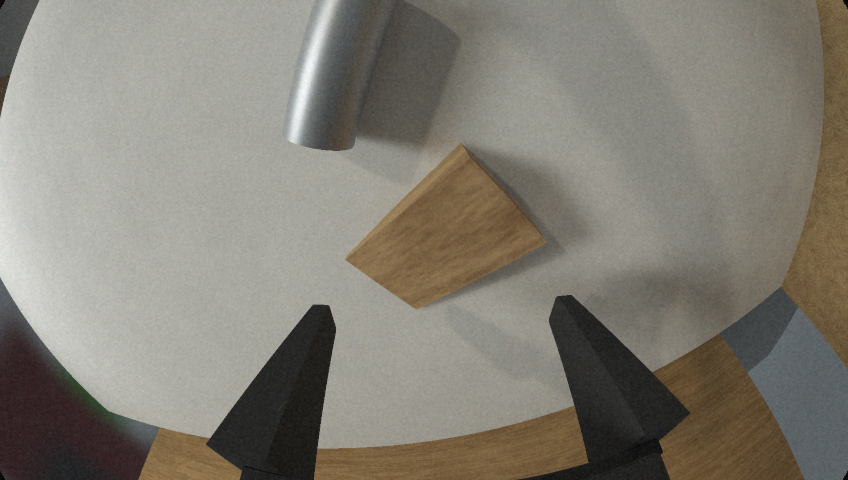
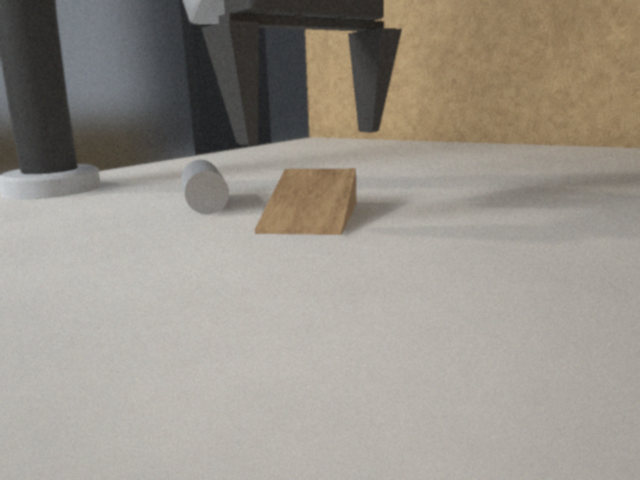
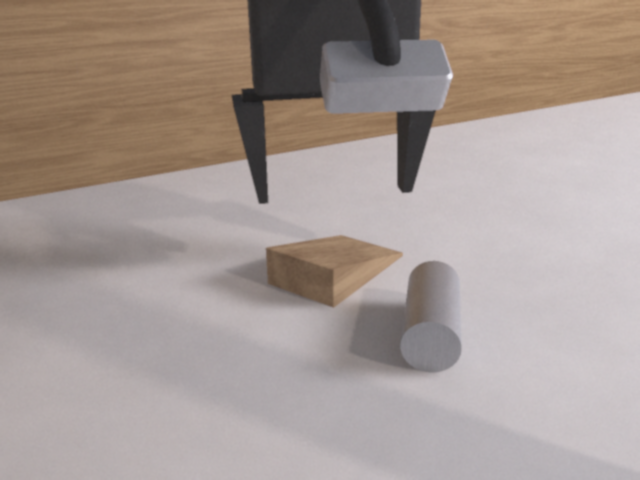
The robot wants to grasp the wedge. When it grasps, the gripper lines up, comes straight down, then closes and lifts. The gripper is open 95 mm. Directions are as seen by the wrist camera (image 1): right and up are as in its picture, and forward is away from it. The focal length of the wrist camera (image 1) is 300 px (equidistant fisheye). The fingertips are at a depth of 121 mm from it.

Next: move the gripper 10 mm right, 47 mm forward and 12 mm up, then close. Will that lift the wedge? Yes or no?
No
